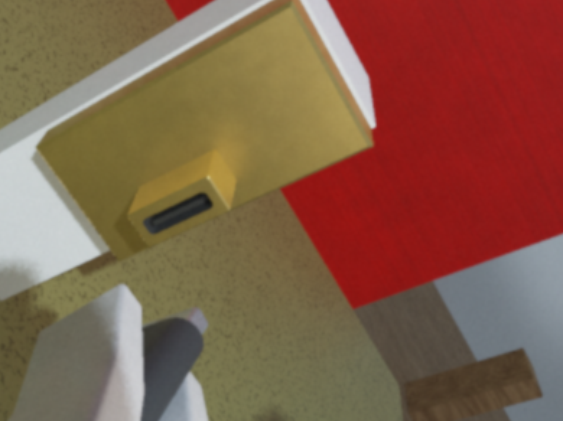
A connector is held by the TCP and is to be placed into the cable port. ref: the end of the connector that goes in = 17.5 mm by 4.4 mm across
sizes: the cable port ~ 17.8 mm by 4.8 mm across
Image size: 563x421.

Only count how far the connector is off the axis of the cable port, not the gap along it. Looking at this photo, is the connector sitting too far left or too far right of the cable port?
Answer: It's sitting too far right.

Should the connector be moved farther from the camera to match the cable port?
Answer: Yes

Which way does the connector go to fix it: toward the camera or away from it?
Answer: Away from the camera, 3.7 mm.

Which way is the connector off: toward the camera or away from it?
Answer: Toward the camera, 3.7 mm.

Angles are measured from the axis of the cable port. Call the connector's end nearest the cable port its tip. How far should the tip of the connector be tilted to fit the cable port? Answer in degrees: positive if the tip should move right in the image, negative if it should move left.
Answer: -13°
